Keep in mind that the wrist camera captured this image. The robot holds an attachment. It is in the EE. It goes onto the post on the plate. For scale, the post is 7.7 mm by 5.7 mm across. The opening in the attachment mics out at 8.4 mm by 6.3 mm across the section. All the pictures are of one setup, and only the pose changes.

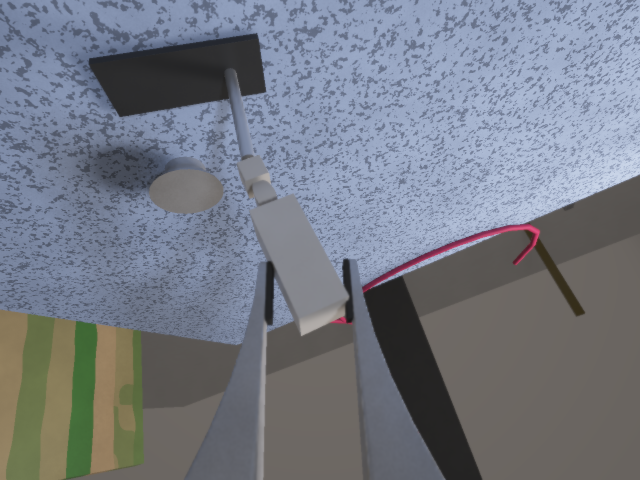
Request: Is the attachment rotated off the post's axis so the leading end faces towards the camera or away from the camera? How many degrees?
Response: 1 degree towards
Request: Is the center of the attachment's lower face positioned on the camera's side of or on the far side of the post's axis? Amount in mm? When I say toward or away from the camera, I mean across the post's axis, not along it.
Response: 0.3 mm to the far side
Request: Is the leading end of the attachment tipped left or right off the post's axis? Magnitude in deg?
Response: 11 degrees left
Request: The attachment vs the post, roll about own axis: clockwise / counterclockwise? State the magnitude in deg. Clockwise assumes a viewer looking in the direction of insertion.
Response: 0 degrees
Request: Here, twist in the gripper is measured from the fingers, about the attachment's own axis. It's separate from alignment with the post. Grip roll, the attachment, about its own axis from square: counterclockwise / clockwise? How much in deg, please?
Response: 0 degrees

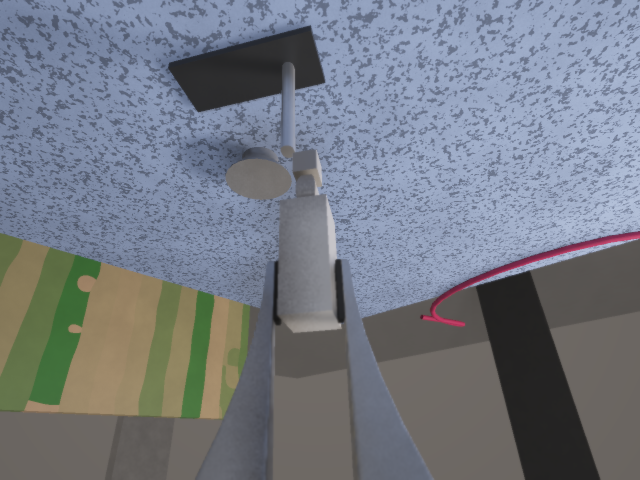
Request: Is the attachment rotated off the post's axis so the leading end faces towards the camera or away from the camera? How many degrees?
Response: 0 degrees
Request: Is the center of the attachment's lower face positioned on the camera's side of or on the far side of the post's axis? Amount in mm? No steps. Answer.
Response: 2.4 mm to the camera's side
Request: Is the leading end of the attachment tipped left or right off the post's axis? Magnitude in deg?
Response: 0 degrees
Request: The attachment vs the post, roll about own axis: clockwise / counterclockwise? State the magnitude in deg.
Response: 3 degrees clockwise
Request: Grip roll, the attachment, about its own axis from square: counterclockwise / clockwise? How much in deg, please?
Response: 11 degrees counterclockwise

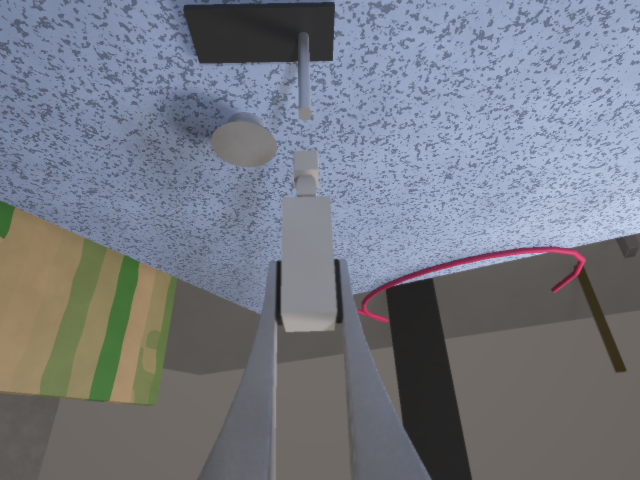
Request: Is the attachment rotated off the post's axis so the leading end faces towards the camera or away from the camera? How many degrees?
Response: 0 degrees
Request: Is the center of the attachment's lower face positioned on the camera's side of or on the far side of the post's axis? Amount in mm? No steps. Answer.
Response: 0.0 mm
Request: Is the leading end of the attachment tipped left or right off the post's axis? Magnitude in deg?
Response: 0 degrees
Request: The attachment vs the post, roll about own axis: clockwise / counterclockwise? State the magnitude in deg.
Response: 0 degrees
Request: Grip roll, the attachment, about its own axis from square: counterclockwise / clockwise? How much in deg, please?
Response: 0 degrees

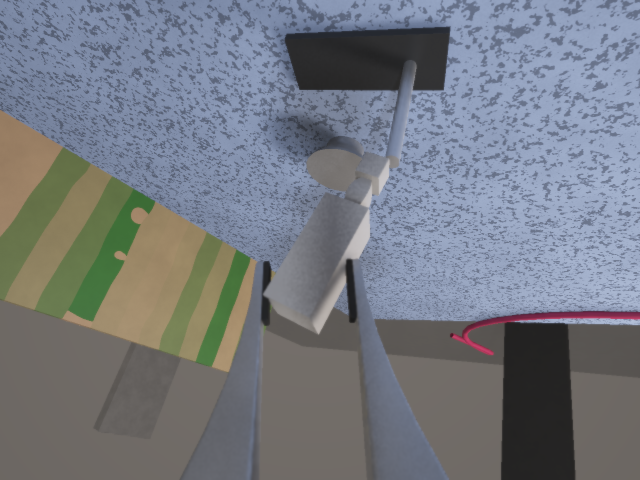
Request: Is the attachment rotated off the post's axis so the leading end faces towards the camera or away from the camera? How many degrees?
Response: 1 degree towards
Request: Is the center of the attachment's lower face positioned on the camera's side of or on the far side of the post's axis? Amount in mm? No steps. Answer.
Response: 1.1 mm to the far side
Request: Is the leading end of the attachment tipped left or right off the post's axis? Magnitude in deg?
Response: 15 degrees right
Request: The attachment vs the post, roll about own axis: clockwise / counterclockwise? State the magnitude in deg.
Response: 4 degrees clockwise
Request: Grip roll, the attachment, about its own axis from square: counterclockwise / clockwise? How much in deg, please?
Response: 9 degrees counterclockwise

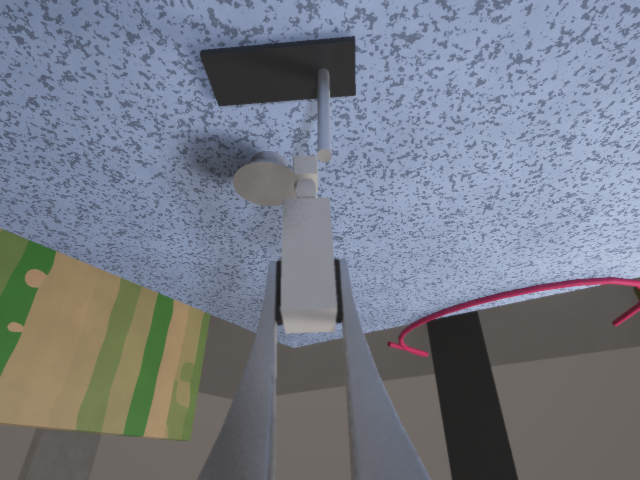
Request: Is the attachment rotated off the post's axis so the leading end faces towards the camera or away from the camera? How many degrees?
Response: 0 degrees
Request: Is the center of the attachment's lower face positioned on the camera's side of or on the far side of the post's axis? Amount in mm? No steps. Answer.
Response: 3.6 mm to the far side
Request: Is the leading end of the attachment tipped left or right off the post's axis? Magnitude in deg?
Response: 2 degrees left
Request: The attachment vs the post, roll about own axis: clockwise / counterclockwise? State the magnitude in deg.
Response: 5 degrees clockwise
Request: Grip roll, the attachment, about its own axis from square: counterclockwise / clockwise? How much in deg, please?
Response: 0 degrees

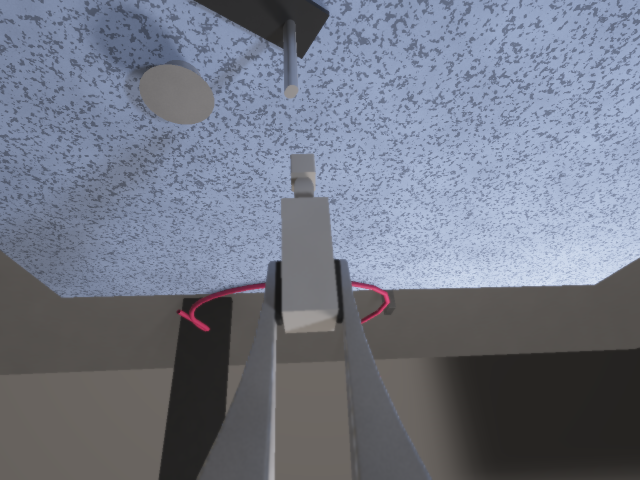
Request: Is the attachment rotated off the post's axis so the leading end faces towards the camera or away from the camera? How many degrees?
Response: 0 degrees
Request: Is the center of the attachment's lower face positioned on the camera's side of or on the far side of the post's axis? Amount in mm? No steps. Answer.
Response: 3.4 mm to the far side
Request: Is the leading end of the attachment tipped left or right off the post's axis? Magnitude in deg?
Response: 0 degrees
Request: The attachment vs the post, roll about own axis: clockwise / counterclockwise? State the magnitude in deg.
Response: 31 degrees counterclockwise
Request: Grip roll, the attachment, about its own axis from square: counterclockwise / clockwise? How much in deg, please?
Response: 1 degree clockwise
